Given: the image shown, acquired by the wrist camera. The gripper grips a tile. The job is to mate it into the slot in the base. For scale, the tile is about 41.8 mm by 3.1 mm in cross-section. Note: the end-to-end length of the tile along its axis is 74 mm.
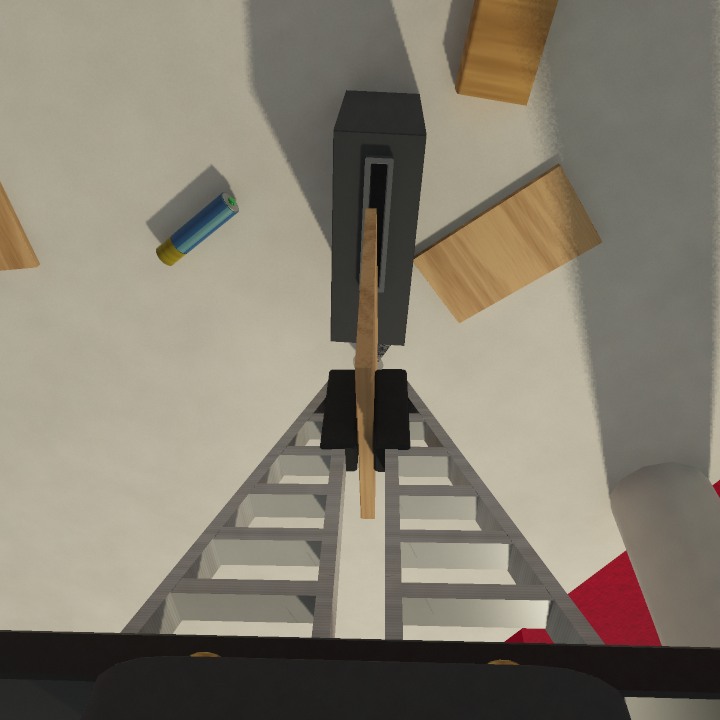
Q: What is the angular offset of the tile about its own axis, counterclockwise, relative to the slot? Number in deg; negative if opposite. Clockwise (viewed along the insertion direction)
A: 4
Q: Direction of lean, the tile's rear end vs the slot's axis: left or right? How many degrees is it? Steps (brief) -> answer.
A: Tip at (372, 275)
50 mm back along its center line: (368, 378)
If it were straight, that would be at (365, 376)
The difference has a component of 2.9 px right
At about 4.34 px/mm, that's 2.9 / 4.34 = 0.7 mm
Its rear end leans asin(0.7 / 50) = 1° that way, so its tip points left
=> Right, 1°
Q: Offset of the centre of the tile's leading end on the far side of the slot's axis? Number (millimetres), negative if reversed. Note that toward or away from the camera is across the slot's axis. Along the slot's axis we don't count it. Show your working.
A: Tip at (372, 275), slot at (375, 229)
Gap along the axis ≈ 29.6 mm
Pushed straight in, it lands at (374, 235)
Its miss has a component of 5.4 px farther from the camera
Scale that way ≈ 2.77 px/mm
Offset = 5.4 / 2.77 = 1.9 mm
=> 1.9
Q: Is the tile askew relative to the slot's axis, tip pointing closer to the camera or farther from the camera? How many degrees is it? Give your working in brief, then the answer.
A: If it were straight, the tile would be seen about 27° from end-on
It's seen about 28° from end-on
Its rear end leans 28 - 27 = 1° farther from the camera, so its tip points closer to the camera
=> Closer, 1°
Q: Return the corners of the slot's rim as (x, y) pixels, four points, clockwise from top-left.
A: (370, 163), (387, 164), (378, 287), (364, 286)
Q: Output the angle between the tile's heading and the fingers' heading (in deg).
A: 0°
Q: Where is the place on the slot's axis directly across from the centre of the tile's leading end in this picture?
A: (372, 269)
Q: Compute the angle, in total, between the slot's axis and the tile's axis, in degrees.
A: 1°
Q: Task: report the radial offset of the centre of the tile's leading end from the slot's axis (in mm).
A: 1.9 mm
